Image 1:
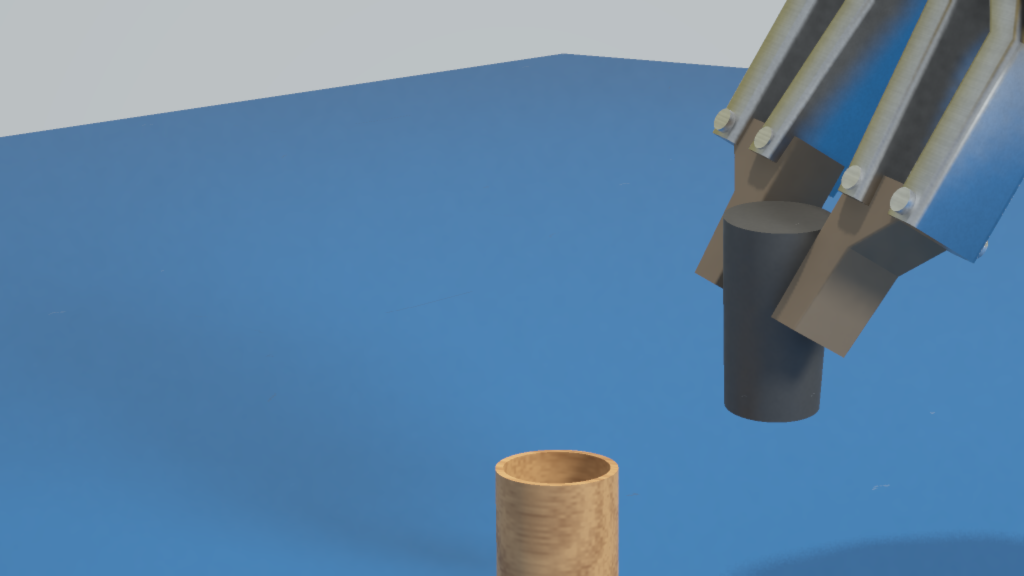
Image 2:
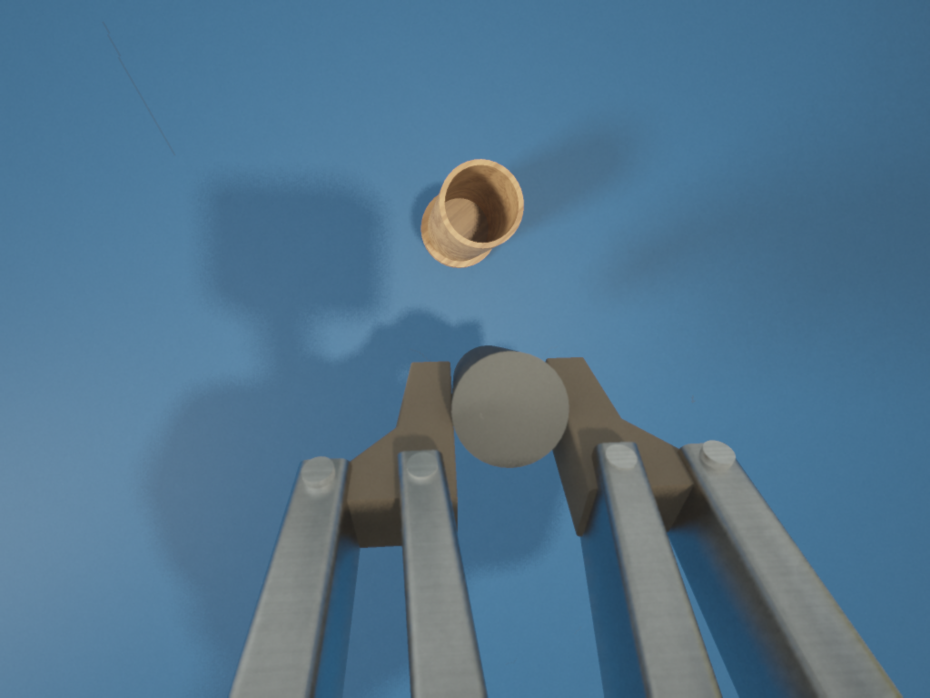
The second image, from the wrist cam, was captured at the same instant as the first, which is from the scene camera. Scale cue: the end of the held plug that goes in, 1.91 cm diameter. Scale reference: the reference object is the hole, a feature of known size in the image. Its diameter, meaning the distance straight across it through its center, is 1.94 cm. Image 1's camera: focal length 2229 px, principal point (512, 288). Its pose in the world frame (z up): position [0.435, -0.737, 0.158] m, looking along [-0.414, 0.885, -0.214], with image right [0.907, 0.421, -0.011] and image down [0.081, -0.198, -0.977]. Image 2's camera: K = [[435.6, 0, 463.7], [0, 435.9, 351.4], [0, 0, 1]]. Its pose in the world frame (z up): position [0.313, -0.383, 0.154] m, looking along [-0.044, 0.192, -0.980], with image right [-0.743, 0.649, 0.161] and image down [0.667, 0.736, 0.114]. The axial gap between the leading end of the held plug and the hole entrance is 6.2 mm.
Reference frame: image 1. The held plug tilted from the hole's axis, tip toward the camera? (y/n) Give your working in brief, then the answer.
If it were straight, the held plug would be seen about 75° from end-on
It's seen about 68° from end-on
Its tail end leans 75 - 68 = 7° toward the camera, so its tip points away from the camera
=> no

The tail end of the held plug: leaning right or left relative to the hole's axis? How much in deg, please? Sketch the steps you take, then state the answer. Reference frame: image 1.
Tip at (771, 404)
30 mm back along its center line: (777, 251)
If it were straight, that would be at (774, 247)
The difference has a component of 2.6 px right
At about 5.49 px/mm, that's 2.6 / 5.49 = 0.5 mm
Its tail end leans asin(0.5 / 30) = 1° that way, so its tip points left
=> right, 1°

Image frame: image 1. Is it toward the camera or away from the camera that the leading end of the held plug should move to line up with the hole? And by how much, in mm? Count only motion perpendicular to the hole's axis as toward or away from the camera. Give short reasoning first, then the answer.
Image 1: tip at (771, 404), hole at (556, 467)
Image 2: tip at (487, 380), hole at (482, 204)
Let g be the gap along the axis, d the offset away from image 1's camera, and s the offset to the right in image 1
s ≈ 39.2 mm
In image 1 it looks 11.5 mm out along the axis: 0.96 g + 0.29 d - 0.01 s = 11.5
In image 2 it looks 30.8 mm across the axis (right is positive): 0.96 d + 0.26 s = 30.8
Solving: g = 5.9 mm, d = 21.5 mm
=> toward, 21.5 mm

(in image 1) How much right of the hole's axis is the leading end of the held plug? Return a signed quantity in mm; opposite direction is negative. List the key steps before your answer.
Tip at (771, 404), hole at (556, 467)
Gap along the axis ≈ 6.2 mm
Pushed straight in, it lands at (771, 436)
Its miss has a component of 214.3 px right
Scale that way ≈ 5.46 px/mm
Offset = 214.3 / 5.46 = 39.2 mm
=> 39.2
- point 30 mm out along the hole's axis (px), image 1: (555, 304)
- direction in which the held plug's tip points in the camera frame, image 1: [0.00, 0.95, 0.33]
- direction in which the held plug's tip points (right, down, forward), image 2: [-0.05, -0.08, 1.00]
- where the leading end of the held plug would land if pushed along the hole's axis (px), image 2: (482, 376)
